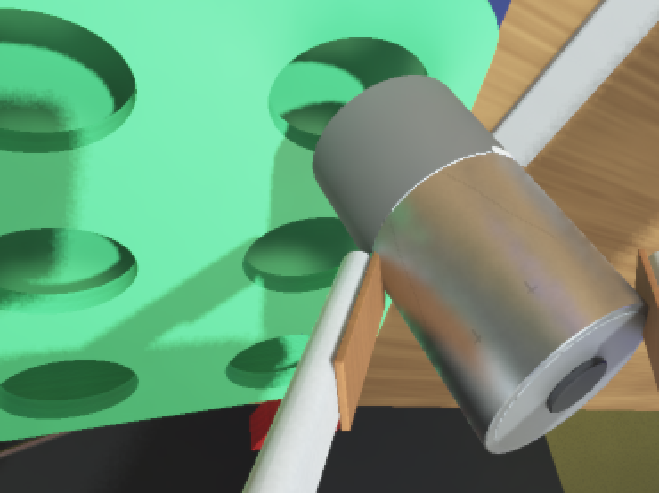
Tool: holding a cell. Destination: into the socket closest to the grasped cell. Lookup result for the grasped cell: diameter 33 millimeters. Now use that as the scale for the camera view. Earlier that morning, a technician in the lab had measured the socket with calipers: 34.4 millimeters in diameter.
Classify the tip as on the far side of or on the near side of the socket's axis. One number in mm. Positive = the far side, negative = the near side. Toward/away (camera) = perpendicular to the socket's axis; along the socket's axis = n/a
1.2
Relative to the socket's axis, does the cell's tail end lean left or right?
Right
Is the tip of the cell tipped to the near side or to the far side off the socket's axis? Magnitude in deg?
Far side, 1 deg
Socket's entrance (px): x=352, y=99
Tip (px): x=388, y=140
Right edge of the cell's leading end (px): x=456, y=106
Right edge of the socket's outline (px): x=430, y=82
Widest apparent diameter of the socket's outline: 163 px
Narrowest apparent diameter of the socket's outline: 114 px
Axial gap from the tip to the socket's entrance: 12.6 mm
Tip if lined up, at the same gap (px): x=361, y=142
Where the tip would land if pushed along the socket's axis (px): x=377, y=98
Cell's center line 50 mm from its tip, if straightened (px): x=447, y=368
